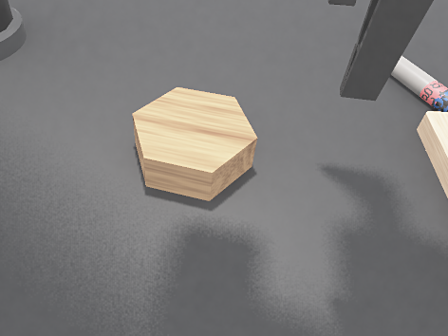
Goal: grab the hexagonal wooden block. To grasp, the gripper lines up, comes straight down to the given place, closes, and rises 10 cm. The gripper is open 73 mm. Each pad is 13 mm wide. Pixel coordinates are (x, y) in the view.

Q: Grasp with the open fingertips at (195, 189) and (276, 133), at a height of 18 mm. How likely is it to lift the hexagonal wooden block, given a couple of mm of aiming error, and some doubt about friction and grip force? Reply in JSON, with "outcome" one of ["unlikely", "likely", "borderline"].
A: {"outcome": "borderline"}
